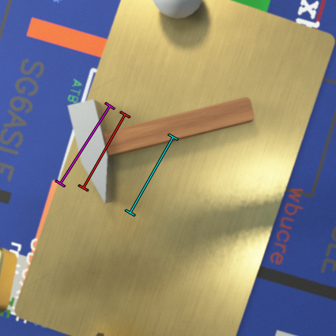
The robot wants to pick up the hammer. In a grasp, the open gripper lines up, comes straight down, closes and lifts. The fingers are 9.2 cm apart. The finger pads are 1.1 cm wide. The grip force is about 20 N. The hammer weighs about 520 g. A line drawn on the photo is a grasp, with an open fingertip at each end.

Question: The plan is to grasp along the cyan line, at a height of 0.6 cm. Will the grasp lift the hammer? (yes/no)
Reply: no
